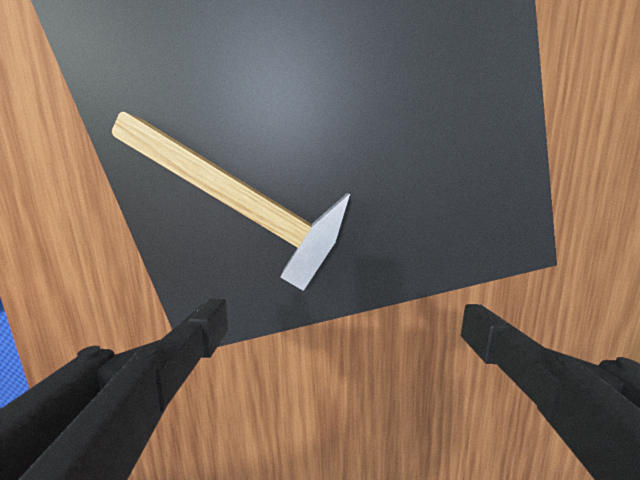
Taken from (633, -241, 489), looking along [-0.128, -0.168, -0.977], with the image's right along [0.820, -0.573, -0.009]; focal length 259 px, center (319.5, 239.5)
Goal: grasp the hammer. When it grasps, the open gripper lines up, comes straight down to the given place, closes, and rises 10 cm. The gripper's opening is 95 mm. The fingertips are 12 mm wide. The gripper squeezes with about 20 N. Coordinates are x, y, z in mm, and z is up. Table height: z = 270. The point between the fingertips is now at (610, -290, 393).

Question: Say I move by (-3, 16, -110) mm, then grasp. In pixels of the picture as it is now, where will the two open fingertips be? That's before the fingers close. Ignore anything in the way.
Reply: (260, 235) and (378, 237)

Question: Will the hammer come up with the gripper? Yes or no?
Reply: Yes

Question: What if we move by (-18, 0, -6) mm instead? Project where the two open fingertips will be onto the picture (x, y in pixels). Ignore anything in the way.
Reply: (200, 329) and (417, 334)

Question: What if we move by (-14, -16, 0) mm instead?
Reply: (226, 360) and (451, 365)

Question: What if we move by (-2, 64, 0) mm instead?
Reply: (111, 185) and (371, 190)

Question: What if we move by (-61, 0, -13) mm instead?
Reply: (139, 367) and (335, 372)

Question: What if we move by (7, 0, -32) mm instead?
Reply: (261, 278) and (442, 281)

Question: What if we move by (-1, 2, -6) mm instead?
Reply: (227, 306) and (450, 311)

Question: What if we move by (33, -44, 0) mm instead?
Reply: (355, 352) and (583, 357)
